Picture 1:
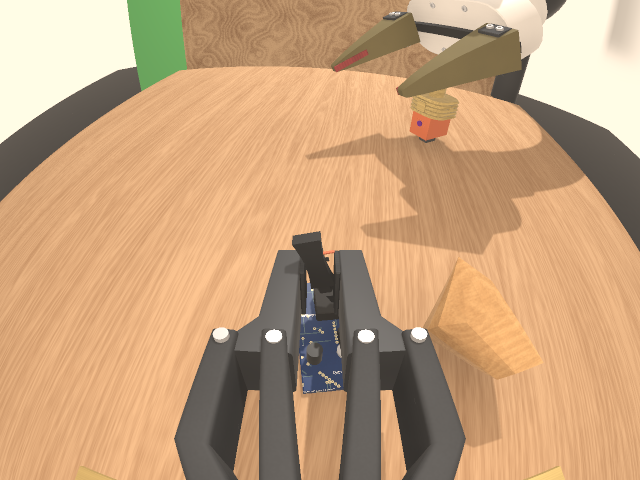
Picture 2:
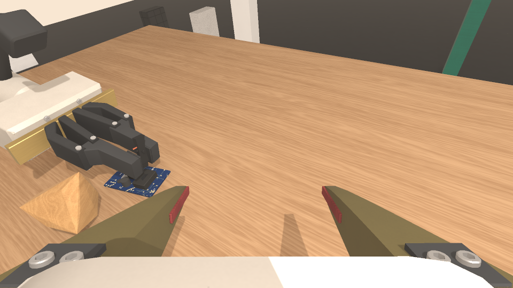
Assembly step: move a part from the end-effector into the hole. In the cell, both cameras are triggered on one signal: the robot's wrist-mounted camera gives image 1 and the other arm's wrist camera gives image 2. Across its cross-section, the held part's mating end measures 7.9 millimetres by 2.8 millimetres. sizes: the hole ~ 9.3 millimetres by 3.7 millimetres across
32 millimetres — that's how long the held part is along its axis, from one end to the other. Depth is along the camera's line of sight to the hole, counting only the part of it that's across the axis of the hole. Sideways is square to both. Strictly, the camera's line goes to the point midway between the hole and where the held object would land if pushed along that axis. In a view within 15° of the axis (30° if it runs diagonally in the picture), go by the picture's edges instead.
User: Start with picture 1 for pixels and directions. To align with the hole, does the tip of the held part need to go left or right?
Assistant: right
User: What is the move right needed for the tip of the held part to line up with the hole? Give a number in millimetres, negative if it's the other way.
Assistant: 5.2
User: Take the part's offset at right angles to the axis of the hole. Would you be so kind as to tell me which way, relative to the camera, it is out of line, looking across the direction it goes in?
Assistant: Toward the camera
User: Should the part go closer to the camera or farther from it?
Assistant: Farther
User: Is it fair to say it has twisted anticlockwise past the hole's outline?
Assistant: No
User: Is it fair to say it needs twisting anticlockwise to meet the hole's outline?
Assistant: Yes
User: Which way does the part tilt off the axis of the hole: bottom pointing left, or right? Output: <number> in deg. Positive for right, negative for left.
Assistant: 15
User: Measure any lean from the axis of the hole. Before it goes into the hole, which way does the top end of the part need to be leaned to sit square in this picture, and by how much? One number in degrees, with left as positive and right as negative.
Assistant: -15°
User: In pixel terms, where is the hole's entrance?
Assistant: (337, 298)
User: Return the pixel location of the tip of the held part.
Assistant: (325, 290)
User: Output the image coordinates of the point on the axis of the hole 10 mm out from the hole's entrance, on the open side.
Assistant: (338, 285)
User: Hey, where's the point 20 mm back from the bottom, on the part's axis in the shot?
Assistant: (314, 260)
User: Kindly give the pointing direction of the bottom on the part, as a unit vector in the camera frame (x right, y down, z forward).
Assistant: [0.23, 0.68, 0.70]
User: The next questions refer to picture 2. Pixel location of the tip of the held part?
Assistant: (144, 167)
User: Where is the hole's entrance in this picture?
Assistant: (144, 176)
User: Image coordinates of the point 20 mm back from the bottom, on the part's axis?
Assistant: (140, 148)
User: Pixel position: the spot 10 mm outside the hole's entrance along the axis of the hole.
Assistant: (140, 169)
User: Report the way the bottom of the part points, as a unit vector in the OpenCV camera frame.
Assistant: [-0.03, 0.89, 0.45]
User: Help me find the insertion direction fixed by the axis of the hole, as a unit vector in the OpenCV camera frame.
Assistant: [0.07, 0.76, 0.65]
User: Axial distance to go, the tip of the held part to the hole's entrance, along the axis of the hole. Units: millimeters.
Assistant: 7.8 mm
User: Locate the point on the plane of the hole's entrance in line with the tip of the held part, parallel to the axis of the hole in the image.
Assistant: (147, 172)
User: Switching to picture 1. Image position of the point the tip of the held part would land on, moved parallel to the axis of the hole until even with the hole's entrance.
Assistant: (325, 300)
